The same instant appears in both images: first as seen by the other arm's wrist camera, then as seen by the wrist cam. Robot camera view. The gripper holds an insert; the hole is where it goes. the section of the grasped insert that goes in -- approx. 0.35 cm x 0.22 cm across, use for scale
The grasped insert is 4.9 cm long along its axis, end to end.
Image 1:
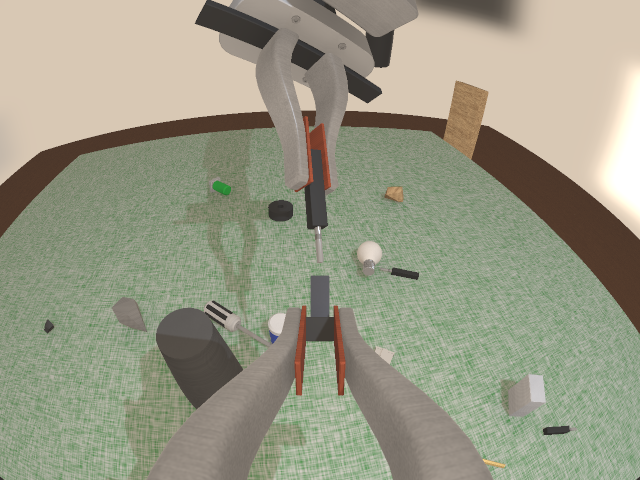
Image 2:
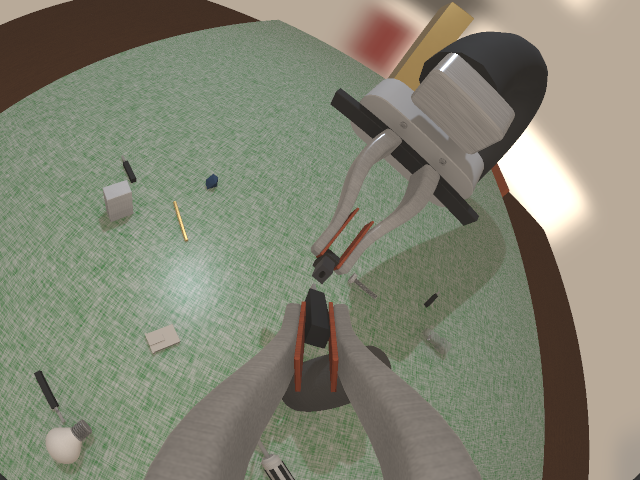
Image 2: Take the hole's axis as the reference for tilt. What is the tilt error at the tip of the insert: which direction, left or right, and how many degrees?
Left, 8°
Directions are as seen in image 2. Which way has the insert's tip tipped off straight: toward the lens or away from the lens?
Away from the lens, by 8°.
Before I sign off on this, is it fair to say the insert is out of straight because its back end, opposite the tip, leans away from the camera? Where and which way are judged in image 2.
No
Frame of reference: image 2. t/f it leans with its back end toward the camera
true
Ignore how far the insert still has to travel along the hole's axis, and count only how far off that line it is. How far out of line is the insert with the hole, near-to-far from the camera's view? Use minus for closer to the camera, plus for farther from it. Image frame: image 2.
+4.4 mm
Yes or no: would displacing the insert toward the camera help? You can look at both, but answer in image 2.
Yes
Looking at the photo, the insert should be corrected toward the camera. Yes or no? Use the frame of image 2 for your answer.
Yes
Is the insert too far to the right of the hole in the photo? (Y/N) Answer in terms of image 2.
N
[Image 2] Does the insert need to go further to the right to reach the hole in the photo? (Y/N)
Y
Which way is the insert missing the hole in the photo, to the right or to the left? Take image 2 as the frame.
It's missing it to the left.
